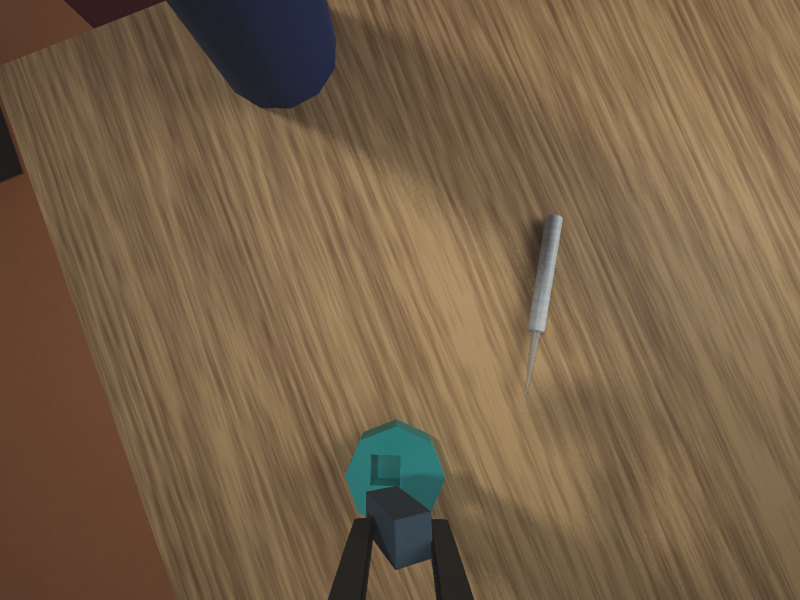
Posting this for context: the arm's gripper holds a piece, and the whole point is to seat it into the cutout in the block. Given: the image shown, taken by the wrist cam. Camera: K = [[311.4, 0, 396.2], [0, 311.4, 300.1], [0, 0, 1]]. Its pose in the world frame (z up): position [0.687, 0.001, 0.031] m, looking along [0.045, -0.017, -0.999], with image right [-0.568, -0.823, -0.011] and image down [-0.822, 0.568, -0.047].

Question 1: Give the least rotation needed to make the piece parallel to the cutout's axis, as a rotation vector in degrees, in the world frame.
[-26, 5, 0]
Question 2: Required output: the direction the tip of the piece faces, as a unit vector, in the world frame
[0.09, 0.44, -0.89]
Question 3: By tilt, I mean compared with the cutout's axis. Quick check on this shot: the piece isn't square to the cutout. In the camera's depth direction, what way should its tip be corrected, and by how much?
Toward the camera, 14°
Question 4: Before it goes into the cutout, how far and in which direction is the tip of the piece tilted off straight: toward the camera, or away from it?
14° away from the camera
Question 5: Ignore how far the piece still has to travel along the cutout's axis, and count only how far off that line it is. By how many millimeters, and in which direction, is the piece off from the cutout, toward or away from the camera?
1.0 mm away from the camera
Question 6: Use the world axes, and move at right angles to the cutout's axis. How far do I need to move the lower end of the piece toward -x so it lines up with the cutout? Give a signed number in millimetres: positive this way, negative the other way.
-0.8
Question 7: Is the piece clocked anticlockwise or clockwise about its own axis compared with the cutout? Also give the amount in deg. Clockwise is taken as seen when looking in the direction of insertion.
anticlockwise, 1°
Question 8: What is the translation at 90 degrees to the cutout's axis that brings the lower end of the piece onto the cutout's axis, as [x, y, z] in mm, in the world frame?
[0.8, -0.6, 0.0]
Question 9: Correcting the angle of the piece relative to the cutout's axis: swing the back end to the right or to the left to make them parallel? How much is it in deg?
left, 23°
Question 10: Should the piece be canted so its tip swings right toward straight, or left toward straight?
Right
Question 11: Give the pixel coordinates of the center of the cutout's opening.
(385, 470)
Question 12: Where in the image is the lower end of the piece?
(381, 506)
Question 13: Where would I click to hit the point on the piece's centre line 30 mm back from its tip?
(410, 535)
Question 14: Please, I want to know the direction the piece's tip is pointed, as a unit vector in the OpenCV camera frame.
[-0.41, 0.22, 0.89]
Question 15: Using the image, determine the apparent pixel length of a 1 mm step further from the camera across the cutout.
1.8
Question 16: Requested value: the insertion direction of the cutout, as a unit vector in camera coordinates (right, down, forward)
[0.01, 0.05, 1.00]
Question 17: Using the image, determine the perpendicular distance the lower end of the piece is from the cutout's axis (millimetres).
1.0 mm
